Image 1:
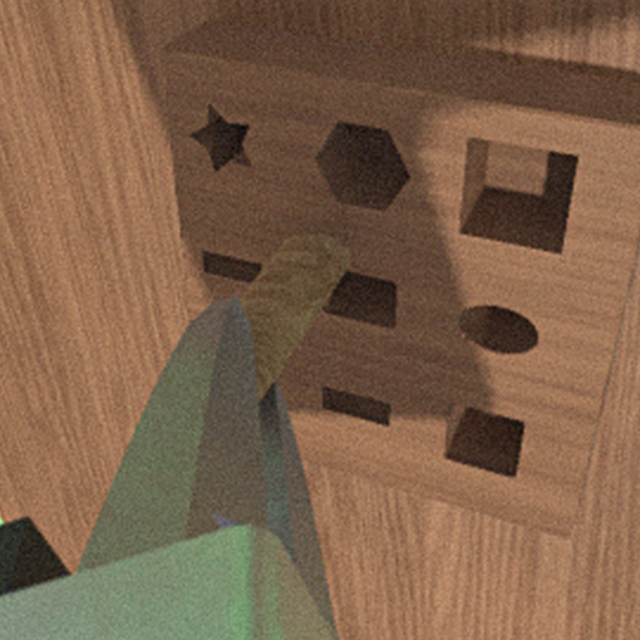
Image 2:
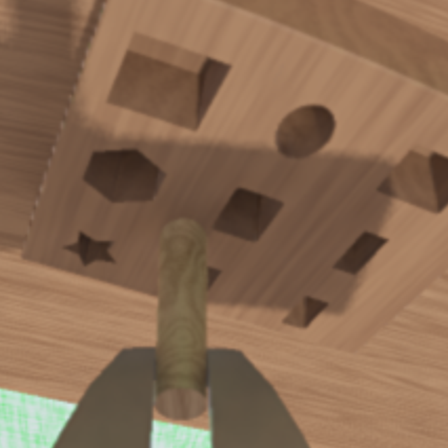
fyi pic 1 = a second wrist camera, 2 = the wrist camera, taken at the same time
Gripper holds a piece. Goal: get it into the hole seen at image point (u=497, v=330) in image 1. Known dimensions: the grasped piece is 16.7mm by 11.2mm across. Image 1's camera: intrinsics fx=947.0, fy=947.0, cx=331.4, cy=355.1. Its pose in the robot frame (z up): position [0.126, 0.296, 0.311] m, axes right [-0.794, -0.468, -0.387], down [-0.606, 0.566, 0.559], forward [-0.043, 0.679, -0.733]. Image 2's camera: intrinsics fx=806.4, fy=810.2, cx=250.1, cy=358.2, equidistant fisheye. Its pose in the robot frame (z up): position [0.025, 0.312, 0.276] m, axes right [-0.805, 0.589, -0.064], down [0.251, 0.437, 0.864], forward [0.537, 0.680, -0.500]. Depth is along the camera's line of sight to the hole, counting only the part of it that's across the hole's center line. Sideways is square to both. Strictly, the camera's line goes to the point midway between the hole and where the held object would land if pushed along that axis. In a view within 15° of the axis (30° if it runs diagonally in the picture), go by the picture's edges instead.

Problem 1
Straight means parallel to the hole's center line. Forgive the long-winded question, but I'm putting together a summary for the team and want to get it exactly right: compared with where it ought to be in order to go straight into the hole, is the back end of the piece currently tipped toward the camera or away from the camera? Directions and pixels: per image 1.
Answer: Away
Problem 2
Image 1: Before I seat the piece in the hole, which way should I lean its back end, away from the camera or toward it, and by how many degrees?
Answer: Toward the camera, by 5 degrees.
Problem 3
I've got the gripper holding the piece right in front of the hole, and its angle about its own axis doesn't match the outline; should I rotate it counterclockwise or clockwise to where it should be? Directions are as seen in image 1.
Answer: Rotate it 18° clockwise.
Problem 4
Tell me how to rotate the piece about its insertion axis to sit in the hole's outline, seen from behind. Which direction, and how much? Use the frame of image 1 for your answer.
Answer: Clockwise, 18 degrees
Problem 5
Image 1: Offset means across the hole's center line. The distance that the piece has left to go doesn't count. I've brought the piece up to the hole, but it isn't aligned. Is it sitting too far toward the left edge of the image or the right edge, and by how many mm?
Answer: The left edge, 40.2 mm
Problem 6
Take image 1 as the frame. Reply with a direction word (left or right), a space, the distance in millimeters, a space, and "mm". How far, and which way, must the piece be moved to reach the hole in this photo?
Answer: right 40.2 mm
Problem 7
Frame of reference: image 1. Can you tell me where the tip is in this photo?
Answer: [314, 255]
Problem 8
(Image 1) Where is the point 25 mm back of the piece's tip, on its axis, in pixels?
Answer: [261, 330]
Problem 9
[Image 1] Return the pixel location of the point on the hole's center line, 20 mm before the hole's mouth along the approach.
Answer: [470, 386]
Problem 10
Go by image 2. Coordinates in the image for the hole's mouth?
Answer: [304, 132]
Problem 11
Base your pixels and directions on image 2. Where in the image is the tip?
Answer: [183, 240]
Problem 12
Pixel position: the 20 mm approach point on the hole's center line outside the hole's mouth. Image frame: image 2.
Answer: [302, 203]
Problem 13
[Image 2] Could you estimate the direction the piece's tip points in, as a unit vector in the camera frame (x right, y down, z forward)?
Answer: [-0.03, -0.89, 0.46]
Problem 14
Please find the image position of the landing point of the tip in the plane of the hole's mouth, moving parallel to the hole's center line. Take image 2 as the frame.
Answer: [186, 217]
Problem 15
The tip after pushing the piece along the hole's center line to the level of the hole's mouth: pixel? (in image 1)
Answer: [328, 239]
